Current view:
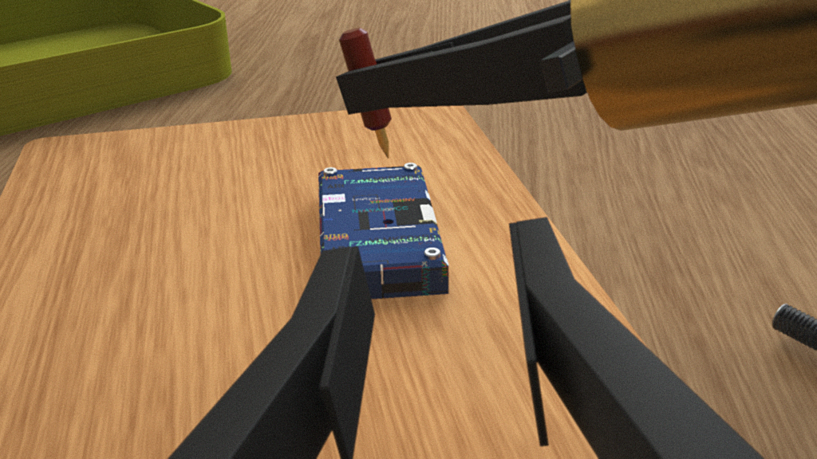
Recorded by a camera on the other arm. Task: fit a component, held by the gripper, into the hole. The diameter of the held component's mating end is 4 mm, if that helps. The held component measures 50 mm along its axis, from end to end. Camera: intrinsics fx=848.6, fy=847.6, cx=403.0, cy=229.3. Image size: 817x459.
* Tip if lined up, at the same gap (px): (386, 156)
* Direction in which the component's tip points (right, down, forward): [0.26, 0.89, 0.37]
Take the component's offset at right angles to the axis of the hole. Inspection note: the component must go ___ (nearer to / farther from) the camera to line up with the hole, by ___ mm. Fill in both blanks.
Farther from, 1 mm
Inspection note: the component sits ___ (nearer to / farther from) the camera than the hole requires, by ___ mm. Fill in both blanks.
Nearer to, 1 mm
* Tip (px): (388, 158)
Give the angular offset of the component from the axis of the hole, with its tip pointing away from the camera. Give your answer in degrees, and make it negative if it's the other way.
-7
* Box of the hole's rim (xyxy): [382, 219, 393, 224]
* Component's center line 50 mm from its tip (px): (351, 31)
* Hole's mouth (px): (388, 221)
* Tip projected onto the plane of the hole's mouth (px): (390, 223)
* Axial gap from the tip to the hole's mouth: 29 mm
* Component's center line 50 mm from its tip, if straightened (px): (384, 30)
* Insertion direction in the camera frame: [0.02, 0.87, 0.48]
